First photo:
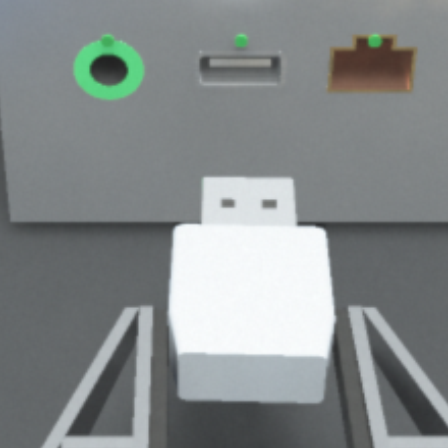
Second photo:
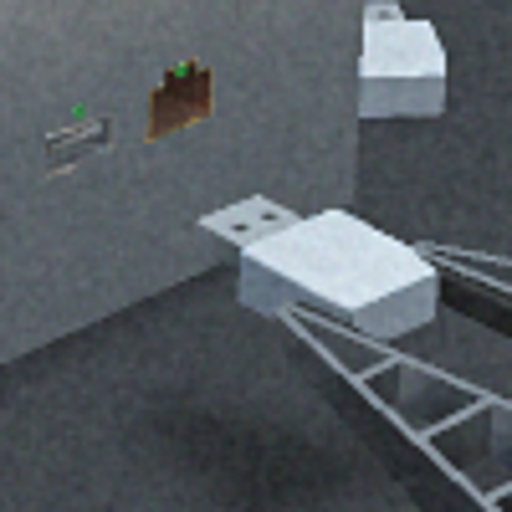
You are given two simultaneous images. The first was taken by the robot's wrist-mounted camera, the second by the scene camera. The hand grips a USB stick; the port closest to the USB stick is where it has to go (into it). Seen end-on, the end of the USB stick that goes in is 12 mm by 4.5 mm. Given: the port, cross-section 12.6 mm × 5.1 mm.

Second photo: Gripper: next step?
It's lined up and straight, so slide it straight in.
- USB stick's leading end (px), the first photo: (247, 189)
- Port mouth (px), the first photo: (240, 70)
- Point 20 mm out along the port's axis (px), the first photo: (246, 144)
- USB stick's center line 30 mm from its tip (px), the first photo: (250, 358)
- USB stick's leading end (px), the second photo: (226, 221)
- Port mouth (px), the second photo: (78, 145)
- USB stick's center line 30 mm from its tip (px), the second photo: (379, 305)
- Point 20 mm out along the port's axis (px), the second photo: (175, 194)
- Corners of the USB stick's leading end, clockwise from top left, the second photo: (194, 219), (258, 193), (256, 222), (193, 248)
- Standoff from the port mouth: 30 mm
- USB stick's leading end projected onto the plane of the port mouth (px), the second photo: (76, 146)
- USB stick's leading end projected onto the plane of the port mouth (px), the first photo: (238, 70)
